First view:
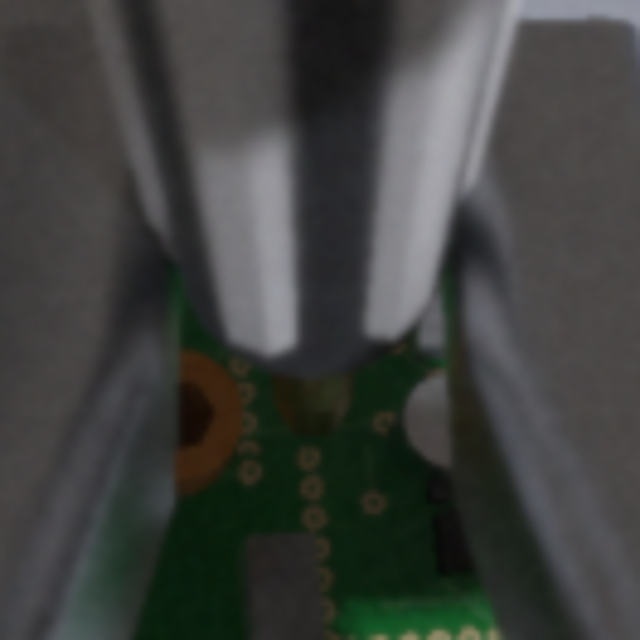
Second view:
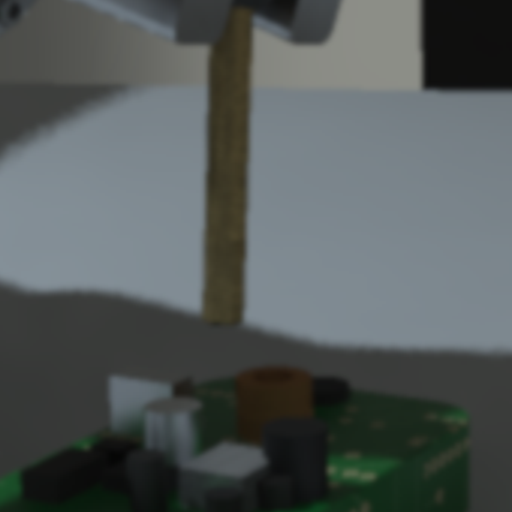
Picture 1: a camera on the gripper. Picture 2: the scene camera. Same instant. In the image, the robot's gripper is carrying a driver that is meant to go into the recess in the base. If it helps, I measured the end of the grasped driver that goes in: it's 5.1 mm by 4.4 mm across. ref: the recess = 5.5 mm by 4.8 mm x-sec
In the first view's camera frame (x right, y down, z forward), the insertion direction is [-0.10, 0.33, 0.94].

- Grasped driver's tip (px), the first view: (312, 404)
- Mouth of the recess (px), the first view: (177, 414)
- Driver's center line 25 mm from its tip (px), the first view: (311, 316)
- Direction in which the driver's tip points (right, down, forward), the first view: [0.02, 0.32, 0.95]
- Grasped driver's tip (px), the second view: (222, 322)
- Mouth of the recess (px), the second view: (273, 376)
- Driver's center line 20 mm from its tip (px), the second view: (227, 152)
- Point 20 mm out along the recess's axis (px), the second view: (269, 215)
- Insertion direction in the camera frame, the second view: [0.02, 0.95, 0.31]
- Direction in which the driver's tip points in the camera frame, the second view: [-0.04, 0.98, 0.21]
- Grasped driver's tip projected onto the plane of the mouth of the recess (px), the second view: (225, 392)
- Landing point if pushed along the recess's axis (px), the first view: (298, 429)
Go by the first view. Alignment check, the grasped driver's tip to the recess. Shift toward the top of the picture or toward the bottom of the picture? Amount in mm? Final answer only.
0.9 mm up
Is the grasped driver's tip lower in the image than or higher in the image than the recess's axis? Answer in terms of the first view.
Lower
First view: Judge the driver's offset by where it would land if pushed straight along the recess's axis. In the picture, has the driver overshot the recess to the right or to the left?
It has overshot to the right.
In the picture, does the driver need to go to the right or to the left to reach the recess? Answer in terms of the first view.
It needs to go to the left.
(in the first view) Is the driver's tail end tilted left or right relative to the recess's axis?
Left
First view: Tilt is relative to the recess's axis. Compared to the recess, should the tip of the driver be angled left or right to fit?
Left.
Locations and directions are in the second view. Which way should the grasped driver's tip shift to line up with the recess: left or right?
Right
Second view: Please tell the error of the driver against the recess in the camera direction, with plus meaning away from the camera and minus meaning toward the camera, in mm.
-6.4 mm
